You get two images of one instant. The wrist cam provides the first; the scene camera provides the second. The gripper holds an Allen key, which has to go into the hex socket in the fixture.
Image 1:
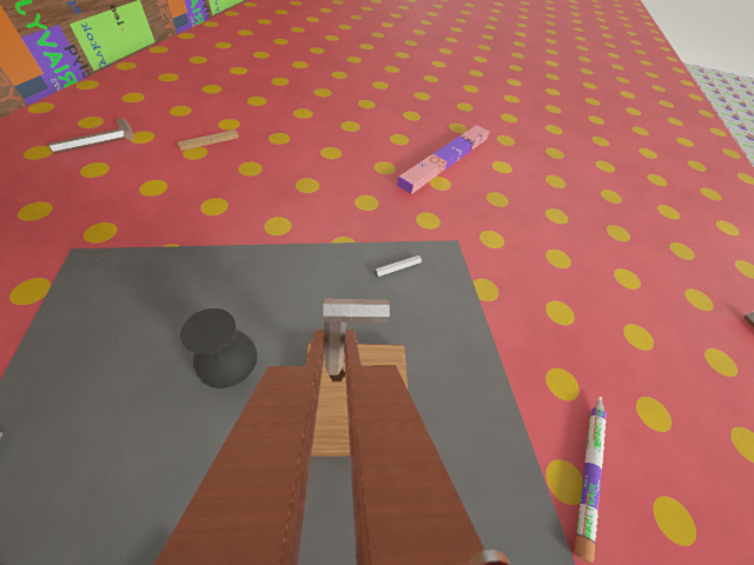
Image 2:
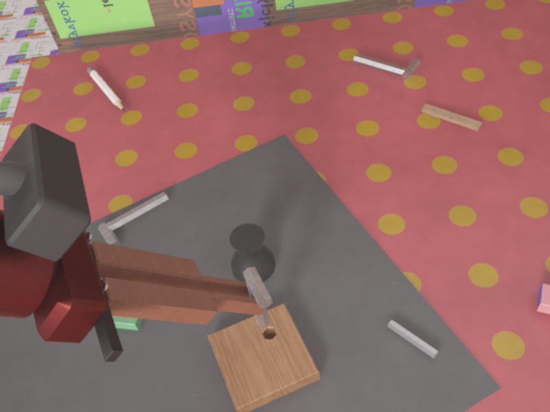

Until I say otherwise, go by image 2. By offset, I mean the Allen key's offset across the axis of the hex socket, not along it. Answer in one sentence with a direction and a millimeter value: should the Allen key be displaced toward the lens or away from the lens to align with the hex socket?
It should be displaced 1 mm toward the lens.
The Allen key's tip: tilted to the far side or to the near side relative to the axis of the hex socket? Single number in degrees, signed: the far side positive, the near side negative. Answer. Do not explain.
1
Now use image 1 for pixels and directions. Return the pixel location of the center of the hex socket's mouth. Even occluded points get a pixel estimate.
(336, 373)
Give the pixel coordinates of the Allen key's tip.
(333, 368)
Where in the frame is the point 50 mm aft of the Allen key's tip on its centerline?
(335, 323)
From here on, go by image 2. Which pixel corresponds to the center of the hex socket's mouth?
(269, 333)
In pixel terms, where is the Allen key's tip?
(263, 323)
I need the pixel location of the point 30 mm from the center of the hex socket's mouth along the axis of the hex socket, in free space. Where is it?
(264, 312)
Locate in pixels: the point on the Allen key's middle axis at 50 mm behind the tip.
(254, 286)
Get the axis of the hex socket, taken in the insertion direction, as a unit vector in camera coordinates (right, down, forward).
[0.10, 0.63, 0.77]
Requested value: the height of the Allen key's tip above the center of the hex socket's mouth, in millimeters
14 mm
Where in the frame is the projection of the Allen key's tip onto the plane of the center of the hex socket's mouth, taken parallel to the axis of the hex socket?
(265, 332)
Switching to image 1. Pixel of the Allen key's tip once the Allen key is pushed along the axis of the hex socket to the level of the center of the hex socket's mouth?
(333, 377)
